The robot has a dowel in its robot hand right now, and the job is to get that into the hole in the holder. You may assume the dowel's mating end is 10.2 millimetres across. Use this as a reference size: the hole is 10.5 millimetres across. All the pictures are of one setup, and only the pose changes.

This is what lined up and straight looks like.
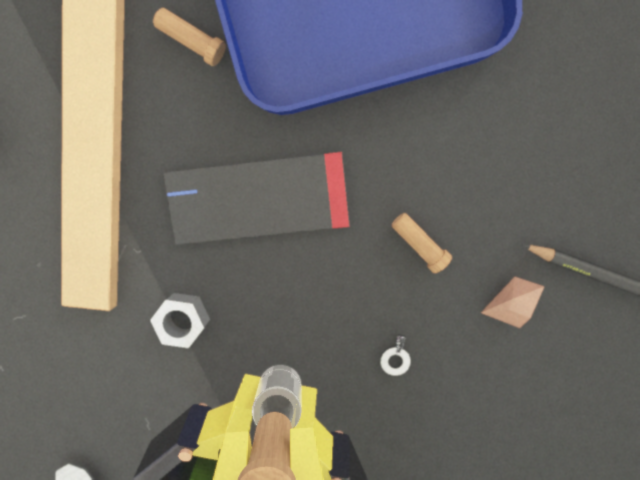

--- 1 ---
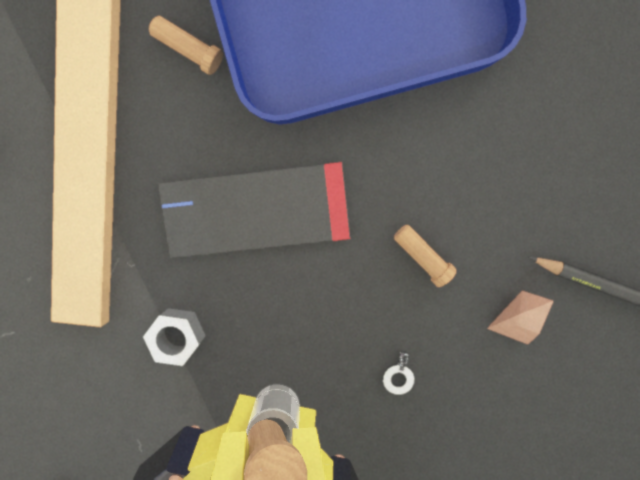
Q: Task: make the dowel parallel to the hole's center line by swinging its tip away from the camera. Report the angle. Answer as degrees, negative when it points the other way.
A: -10.0
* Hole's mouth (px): (272, 435)
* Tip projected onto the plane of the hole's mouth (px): (266, 433)

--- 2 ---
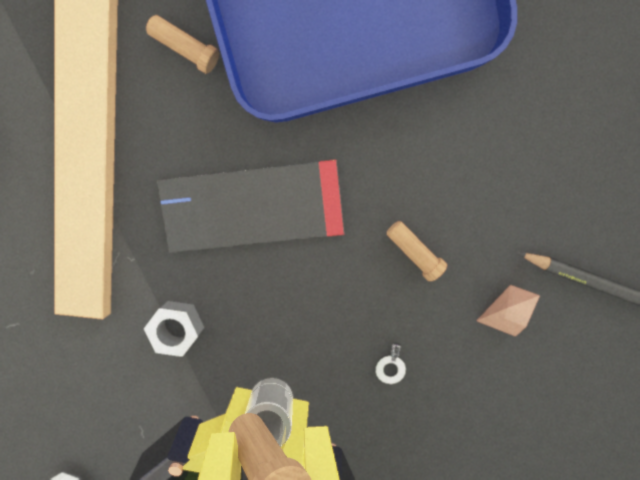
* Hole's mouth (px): (266, 427)
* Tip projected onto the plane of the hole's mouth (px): (250, 413)
